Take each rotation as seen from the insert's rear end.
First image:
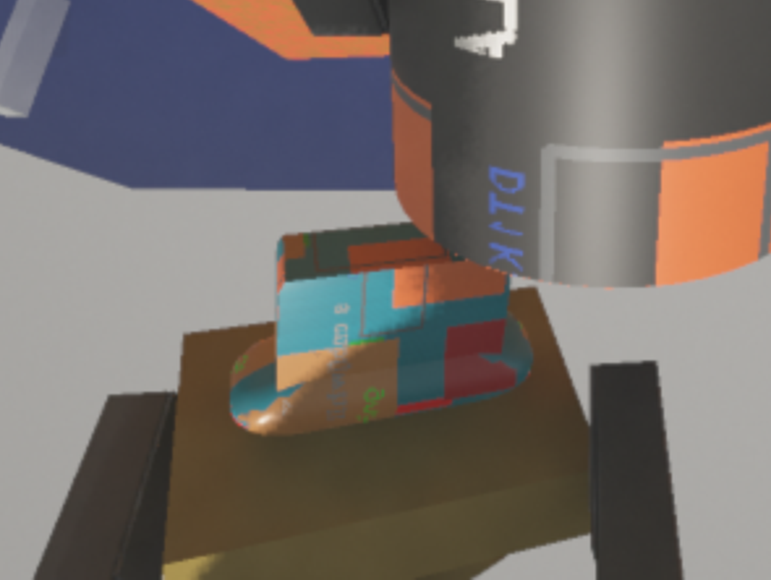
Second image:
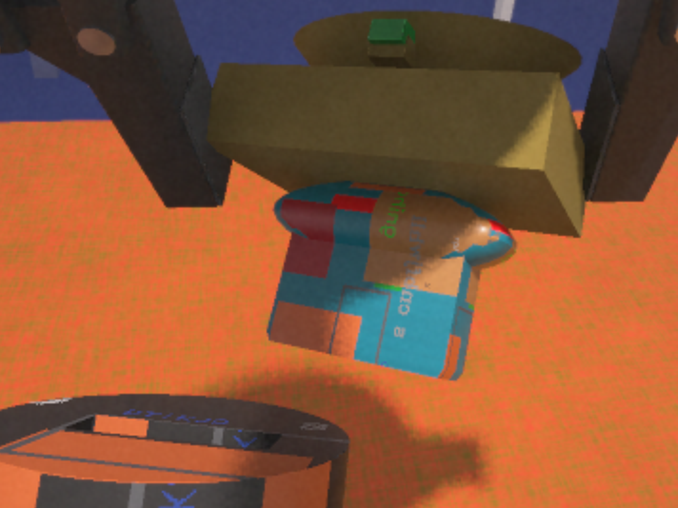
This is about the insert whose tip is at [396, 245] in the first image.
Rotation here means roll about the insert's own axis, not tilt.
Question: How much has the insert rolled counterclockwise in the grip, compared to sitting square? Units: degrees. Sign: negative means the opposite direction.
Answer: -20
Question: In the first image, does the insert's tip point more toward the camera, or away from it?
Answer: Toward
